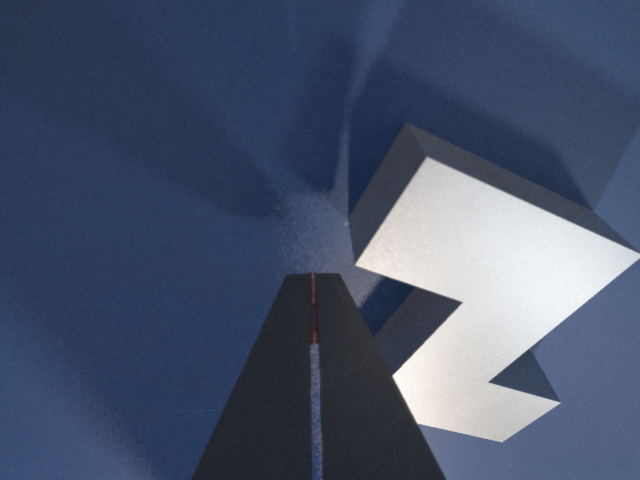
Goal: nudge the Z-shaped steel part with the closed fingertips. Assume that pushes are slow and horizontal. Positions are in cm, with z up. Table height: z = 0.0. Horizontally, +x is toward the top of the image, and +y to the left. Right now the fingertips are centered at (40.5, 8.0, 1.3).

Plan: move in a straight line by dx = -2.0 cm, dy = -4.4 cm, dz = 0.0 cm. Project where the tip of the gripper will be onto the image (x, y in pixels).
(471, 330)

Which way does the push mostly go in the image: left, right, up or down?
right

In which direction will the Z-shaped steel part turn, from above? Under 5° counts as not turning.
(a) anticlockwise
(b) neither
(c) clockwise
b

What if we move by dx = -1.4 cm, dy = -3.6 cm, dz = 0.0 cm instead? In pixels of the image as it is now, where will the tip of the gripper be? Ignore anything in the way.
(447, 315)

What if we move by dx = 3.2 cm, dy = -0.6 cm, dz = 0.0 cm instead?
(340, 157)
